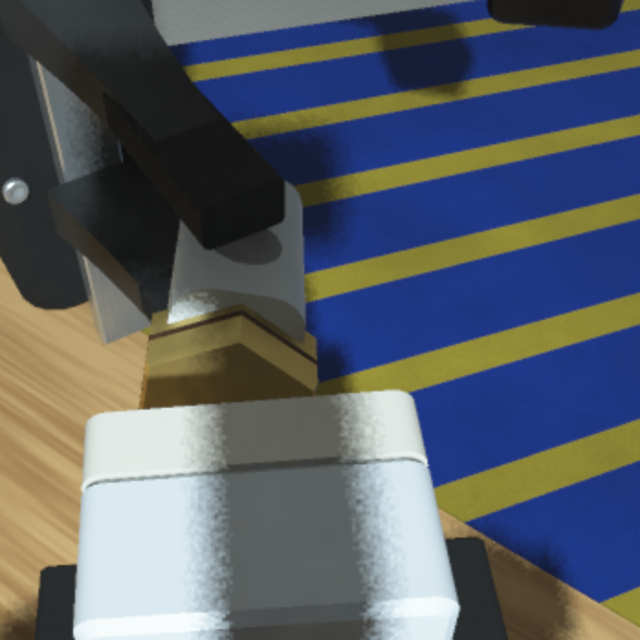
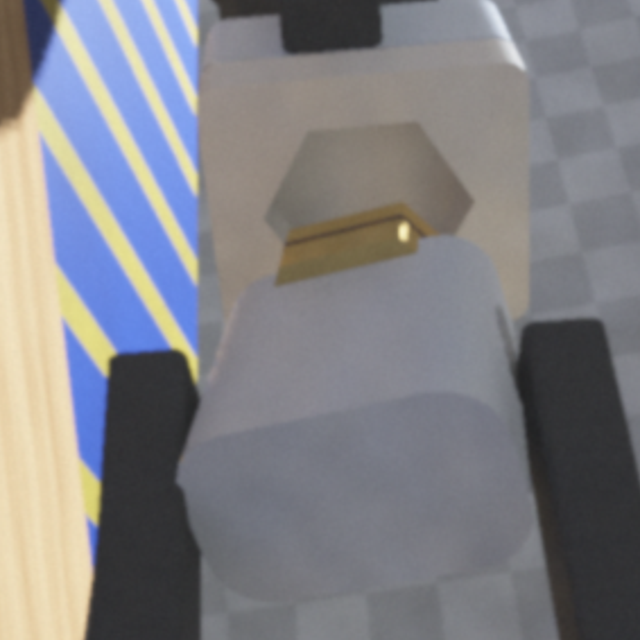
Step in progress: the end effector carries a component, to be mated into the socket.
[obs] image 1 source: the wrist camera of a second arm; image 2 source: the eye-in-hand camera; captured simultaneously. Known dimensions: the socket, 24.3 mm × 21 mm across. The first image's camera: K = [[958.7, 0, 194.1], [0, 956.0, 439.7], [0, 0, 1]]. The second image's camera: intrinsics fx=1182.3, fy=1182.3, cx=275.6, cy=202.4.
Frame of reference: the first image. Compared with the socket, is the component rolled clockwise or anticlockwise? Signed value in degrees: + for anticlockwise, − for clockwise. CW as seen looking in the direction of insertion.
13
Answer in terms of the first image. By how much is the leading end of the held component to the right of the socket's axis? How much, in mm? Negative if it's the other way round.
-3
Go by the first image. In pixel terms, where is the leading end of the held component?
[223, 412]
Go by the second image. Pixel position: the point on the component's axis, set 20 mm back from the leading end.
[363, 404]
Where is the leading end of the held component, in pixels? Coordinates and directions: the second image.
[375, 298]
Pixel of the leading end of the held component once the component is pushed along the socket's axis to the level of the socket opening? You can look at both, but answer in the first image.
[229, 508]
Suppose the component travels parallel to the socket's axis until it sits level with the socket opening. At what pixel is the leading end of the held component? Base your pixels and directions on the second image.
[367, 233]
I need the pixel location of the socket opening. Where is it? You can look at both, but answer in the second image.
[368, 210]
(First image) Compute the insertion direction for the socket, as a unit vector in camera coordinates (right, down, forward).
[0.02, 0.78, -0.62]
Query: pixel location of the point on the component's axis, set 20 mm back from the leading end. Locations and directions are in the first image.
[229, 312]
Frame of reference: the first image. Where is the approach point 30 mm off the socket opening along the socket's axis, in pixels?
[240, 319]
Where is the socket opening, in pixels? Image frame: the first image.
[255, 505]
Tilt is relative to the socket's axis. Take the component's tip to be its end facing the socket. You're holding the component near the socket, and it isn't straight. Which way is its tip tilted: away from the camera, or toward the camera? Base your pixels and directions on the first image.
toward
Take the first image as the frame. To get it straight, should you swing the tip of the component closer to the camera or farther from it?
farther
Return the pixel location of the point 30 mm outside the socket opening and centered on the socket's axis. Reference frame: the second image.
[387, 362]
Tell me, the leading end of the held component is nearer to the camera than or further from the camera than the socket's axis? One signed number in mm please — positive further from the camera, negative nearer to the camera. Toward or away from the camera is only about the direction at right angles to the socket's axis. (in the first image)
0
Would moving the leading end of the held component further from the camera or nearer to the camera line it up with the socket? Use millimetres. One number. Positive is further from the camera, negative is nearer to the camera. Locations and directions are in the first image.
0
